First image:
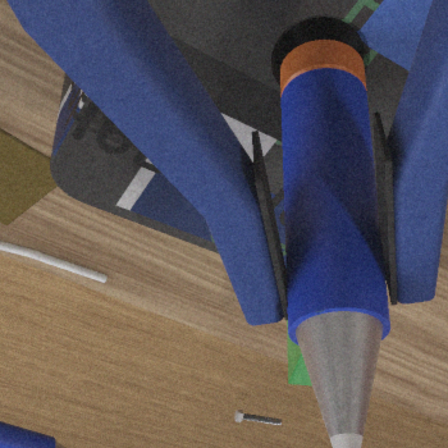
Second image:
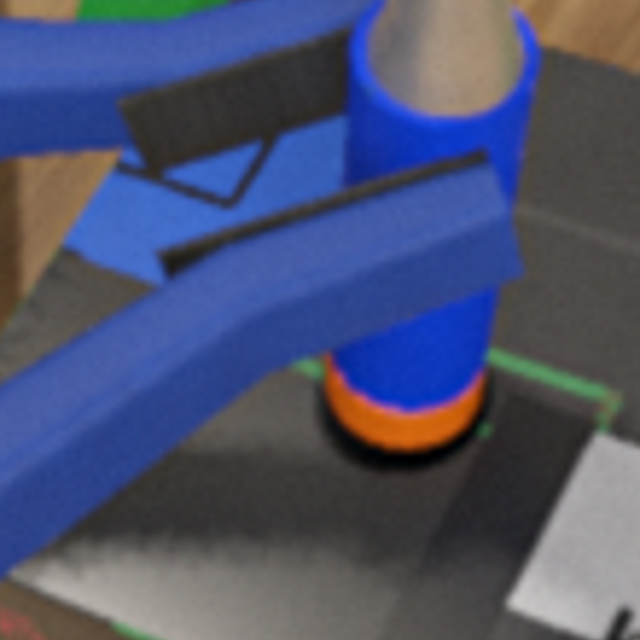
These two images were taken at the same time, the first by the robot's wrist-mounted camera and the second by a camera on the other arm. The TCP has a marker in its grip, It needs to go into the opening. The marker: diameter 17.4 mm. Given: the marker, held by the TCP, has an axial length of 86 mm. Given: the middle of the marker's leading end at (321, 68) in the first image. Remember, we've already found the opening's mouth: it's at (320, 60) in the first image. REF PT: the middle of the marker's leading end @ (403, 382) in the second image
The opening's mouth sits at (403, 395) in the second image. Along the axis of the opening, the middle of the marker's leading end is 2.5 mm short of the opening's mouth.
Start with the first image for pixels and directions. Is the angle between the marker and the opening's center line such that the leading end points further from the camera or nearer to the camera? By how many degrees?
Nearer, 10°

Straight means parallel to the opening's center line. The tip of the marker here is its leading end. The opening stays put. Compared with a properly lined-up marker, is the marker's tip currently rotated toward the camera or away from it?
The tip is rotated 10° toward the camera.

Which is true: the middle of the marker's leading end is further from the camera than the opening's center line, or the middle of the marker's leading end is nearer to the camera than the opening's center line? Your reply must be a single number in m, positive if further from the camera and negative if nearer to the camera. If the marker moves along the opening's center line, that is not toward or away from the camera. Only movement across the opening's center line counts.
0.0003

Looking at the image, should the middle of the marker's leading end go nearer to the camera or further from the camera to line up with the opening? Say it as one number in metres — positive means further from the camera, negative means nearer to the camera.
-0.0003

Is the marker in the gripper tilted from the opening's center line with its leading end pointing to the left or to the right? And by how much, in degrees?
Right, 5°

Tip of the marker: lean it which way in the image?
Left
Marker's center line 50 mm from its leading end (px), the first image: (335, 277)
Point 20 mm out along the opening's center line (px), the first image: (331, 120)
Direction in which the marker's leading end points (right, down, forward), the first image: [-0.03, -0.88, 0.47]
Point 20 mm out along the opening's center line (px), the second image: (380, 296)
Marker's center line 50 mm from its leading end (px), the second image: (436, 119)
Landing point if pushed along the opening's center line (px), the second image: (406, 394)
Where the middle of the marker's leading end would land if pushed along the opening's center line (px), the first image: (320, 61)

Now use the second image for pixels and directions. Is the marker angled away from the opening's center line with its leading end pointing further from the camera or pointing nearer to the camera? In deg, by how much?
Further, 4°
